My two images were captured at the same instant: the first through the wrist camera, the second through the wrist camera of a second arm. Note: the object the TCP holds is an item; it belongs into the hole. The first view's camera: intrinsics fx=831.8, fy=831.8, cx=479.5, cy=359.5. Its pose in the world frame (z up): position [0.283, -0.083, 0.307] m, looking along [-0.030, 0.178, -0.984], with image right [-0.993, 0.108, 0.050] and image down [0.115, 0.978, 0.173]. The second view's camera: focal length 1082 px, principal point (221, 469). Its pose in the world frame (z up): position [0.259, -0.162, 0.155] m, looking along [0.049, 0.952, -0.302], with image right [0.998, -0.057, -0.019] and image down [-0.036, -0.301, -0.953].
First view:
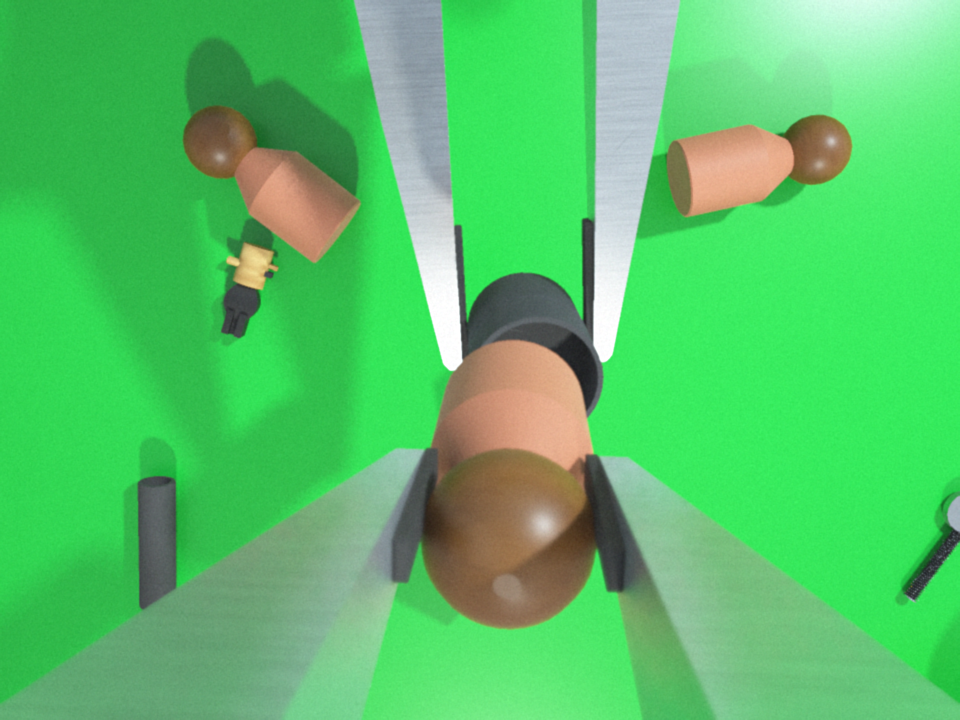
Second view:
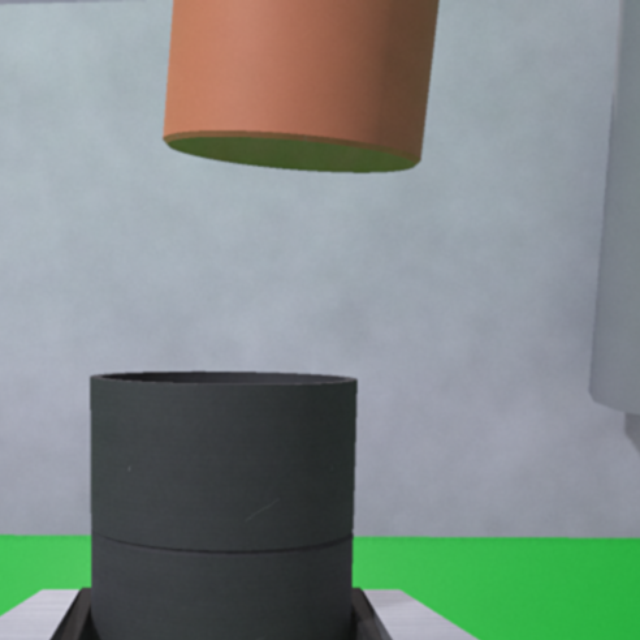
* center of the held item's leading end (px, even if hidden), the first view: (512, 406)
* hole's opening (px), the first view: (536, 381)
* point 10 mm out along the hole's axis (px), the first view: (541, 398)
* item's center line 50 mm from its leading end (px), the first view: (508, 540)
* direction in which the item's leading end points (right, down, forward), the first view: [0.05, -0.31, 0.95]
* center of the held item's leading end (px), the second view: (290, 156)
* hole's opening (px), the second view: (223, 377)
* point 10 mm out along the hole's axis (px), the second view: (224, 285)
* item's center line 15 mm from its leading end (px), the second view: (305, 4)
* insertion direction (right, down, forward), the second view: [-0.01, 0.99, 0.13]
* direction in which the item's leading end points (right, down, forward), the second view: [-0.09, 0.98, 0.17]
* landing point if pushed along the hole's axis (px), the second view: (286, 379)
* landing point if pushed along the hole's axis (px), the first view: (505, 364)
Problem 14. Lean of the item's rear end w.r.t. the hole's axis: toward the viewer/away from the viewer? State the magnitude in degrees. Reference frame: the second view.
toward, 2°
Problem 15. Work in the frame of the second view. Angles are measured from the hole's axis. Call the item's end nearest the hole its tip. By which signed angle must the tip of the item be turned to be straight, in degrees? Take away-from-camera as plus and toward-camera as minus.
-2°
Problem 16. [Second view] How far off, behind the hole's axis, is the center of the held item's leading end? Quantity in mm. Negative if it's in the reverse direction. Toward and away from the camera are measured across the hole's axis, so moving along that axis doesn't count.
-4
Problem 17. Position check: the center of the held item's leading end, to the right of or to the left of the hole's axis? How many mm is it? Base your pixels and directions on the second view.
right, 7 mm
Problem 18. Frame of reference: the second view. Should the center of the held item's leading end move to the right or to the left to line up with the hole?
left
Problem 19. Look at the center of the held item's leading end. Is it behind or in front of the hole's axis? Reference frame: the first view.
in front
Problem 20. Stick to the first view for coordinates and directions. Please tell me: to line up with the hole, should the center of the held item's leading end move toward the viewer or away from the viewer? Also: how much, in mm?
away, 5 mm
